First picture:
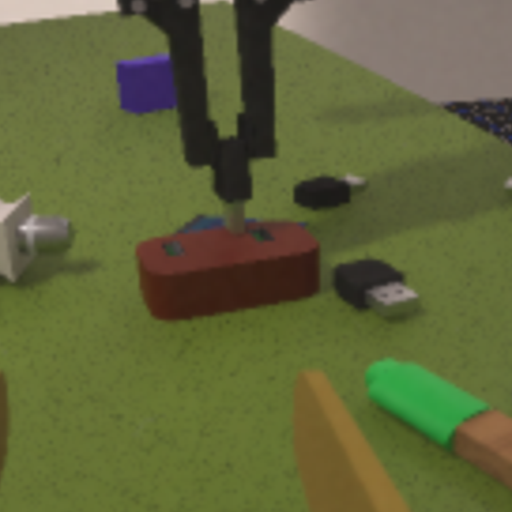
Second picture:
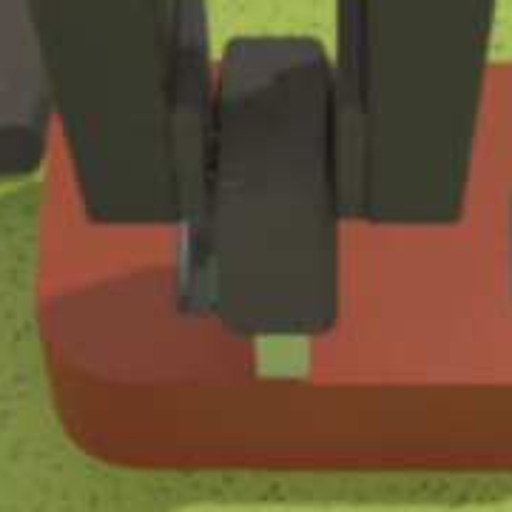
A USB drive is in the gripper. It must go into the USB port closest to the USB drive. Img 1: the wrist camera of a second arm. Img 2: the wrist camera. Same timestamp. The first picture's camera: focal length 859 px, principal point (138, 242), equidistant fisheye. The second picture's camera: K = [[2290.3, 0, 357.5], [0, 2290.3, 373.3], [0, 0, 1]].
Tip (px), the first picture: (235, 230)
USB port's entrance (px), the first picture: (260, 235)
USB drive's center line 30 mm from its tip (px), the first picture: (228, 143)
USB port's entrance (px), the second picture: (209, 251)
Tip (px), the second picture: (284, 317)
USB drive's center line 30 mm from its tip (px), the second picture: (273, 119)
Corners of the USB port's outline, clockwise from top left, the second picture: (184, 193), (239, 193), (235, 310), (178, 310)
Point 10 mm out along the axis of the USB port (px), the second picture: (204, 185)
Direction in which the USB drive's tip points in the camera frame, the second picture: [0.00, 0.48, 0.88]
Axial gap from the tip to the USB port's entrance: 0 mm
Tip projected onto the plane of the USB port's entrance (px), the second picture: (284, 320)
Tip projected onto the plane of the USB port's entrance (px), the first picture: (235, 231)
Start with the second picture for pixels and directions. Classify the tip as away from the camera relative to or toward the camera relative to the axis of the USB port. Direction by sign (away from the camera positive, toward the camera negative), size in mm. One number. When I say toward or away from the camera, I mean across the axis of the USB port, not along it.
-8
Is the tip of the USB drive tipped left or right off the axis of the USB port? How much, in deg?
Right, 1°
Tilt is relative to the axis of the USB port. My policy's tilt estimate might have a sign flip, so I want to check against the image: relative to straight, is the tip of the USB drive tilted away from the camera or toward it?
The tip is tilted away from the camera.
